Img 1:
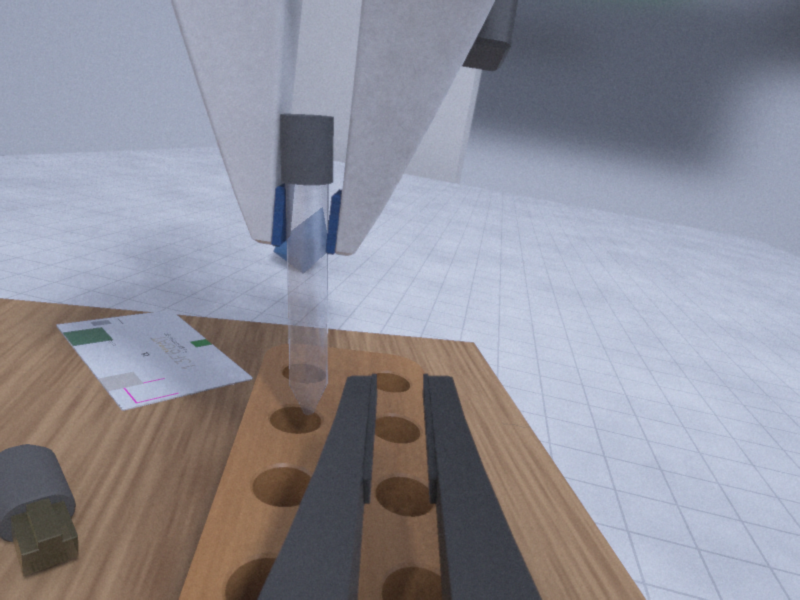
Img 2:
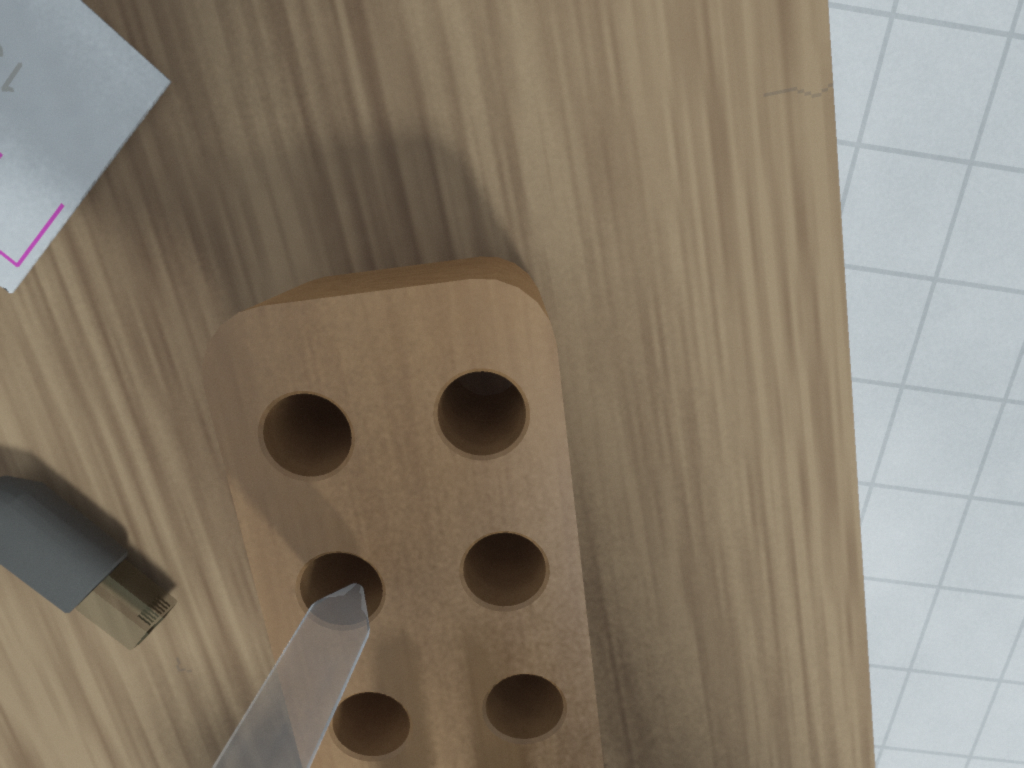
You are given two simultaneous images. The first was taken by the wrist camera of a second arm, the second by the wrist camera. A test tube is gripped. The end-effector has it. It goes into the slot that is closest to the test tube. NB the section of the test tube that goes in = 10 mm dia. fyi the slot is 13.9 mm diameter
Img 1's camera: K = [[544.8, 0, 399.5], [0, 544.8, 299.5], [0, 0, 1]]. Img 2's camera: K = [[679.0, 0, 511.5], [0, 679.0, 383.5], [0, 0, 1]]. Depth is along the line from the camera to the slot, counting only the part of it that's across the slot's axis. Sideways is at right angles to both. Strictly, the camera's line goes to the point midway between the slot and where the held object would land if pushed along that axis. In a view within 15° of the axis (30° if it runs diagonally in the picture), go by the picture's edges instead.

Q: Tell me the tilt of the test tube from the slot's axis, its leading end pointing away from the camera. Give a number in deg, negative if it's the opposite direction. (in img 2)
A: -4
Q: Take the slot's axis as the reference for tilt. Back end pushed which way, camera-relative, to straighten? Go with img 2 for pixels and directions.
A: Toward the camera.
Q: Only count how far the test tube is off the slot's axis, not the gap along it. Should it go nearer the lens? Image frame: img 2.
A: No
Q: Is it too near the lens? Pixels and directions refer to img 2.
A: Yes
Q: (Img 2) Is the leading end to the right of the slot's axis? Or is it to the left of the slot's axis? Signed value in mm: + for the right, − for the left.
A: +2.3
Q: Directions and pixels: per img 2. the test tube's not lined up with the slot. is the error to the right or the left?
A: to the right
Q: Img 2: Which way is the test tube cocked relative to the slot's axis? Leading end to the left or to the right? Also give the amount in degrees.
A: Right, 5°
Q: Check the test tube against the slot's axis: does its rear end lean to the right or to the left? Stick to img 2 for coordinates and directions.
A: Left
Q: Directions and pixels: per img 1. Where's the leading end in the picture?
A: [308, 412]
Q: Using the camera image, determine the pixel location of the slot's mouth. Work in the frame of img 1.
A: [296, 418]
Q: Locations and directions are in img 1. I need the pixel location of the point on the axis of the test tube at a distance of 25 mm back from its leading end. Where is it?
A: [308, 328]
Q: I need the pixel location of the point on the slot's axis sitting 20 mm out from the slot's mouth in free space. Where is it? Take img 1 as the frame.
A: [304, 351]
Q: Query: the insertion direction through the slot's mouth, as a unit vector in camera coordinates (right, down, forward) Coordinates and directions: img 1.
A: [-0.16, 0.94, 0.31]
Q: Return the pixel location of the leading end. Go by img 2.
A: [356, 589]
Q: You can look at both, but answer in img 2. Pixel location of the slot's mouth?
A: [340, 591]
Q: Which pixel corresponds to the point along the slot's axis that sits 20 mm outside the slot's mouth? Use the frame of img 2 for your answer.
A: [307, 672]
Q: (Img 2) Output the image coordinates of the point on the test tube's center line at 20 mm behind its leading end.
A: [310, 676]
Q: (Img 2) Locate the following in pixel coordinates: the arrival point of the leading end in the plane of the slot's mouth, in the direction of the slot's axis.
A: [358, 584]
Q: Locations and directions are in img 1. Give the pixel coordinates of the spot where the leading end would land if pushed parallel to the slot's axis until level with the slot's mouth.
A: [308, 417]
